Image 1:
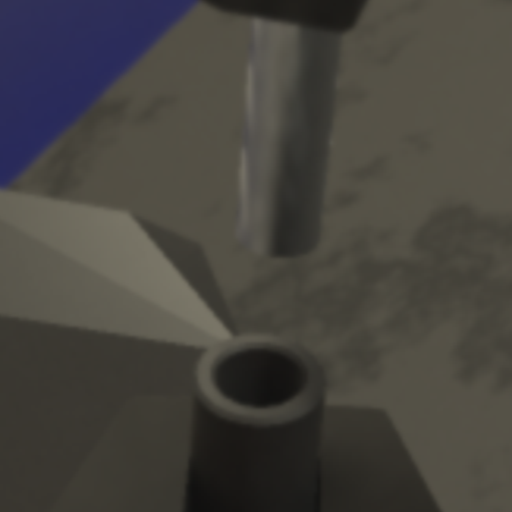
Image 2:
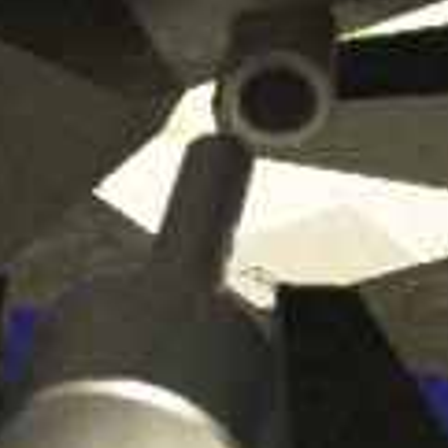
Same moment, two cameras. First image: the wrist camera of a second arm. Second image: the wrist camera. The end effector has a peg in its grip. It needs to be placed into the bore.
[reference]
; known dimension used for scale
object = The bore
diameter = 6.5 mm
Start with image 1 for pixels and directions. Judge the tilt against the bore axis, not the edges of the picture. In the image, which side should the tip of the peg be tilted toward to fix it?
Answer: Right
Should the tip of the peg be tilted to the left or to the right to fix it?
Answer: The tip should be tilted to the right.
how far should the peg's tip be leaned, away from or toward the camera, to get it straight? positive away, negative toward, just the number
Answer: +5°
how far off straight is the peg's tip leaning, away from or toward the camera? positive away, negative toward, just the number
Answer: -5°
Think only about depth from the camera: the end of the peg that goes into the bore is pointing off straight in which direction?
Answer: Toward the camera
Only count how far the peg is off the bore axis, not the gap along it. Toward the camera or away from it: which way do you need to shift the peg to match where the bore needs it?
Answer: Toward
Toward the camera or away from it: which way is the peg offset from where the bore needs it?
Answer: Away
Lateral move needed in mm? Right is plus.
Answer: -0.8 mm
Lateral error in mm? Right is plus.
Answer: 0.8 mm
